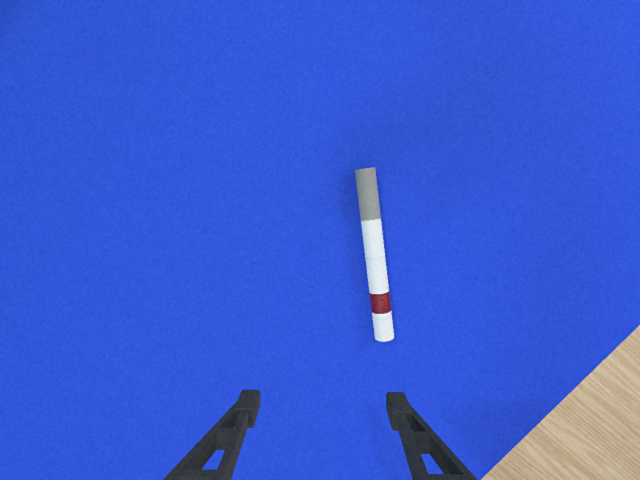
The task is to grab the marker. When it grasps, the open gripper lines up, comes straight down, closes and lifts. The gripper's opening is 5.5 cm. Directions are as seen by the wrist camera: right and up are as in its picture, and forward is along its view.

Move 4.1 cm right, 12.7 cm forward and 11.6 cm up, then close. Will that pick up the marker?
Yes.
